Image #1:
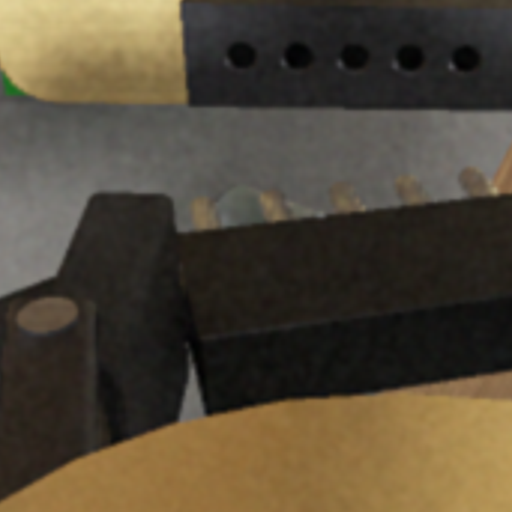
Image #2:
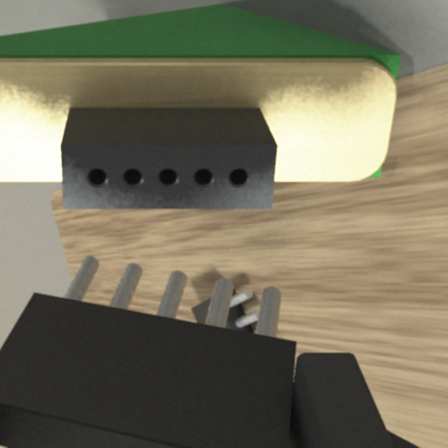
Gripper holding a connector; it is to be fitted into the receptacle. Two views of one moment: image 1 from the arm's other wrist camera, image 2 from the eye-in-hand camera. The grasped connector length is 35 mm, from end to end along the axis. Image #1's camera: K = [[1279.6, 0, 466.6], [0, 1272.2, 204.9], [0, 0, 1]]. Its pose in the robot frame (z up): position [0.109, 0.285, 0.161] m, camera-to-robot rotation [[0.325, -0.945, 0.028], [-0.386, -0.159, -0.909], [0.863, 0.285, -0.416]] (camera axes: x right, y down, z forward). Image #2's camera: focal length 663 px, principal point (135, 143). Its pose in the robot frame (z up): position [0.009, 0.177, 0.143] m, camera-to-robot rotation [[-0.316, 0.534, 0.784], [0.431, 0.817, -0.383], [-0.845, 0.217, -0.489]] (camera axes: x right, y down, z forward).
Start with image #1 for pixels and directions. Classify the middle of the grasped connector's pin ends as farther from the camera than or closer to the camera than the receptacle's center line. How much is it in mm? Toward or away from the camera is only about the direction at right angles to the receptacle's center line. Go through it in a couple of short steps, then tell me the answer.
Image #1: leading end at (340, 193), receptacle at (353, 59)
Image #2: leading end at (178, 277), receptacle at (168, 178)
Let g be the gap along the axis, d the offset away from image #1's camera, and s the offset to the right in image #1
s ≈ 0.0 mm
In image #1 it looks 15.8 mm out along the axis: 0.42 g + 0.91 d = 15.8
In image #2 it looks 17.4 mm out along the axis: 0.45 g - 0.87 d - 0.18 s = 17.4
Solving: g = 38.2 mm, d = -0.3 mm
=> closer, 0.3 mm
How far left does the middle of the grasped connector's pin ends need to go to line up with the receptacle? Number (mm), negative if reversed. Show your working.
Leading end at (340, 193), receptacle at (353, 59)
Gap along the axis ≈ 38.0 mm
Pushed straight in, it lands at (353, 58)
Its miss has a component of 0.3 px left
Scale that way ≈ 7.04 px/mm
Offset = 0.3 / 7.04 = 0.0 mm
=> 0.0
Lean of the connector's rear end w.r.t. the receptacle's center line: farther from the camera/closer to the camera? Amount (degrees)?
closer, 7°
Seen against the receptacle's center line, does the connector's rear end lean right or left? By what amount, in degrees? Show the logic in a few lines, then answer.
Leading end at (340, 193)
30 mm back along its center line: (408, 318)
If it were straight, that would be at (325, 348)
The difference has a component of 79.3 px right
At about 10.31 px/mm, that's 79.3 / 10.31 = 7.7 mm
Its rear end leans asin(7.7 / 30) = 15° that way, so its leading end points left
=> right, 15°
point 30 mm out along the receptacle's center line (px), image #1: (344, 160)
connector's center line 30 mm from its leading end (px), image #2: (131, 420)
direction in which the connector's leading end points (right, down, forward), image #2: [0.27, -0.48, 0.84]
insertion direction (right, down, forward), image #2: [0.00, -0.41, 0.91]
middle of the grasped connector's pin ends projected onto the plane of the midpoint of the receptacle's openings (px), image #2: (168, 178)
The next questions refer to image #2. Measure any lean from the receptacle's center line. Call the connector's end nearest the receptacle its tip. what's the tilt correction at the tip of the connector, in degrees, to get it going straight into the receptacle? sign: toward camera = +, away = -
-4°
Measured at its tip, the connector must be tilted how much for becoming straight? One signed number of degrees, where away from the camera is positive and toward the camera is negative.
+4°
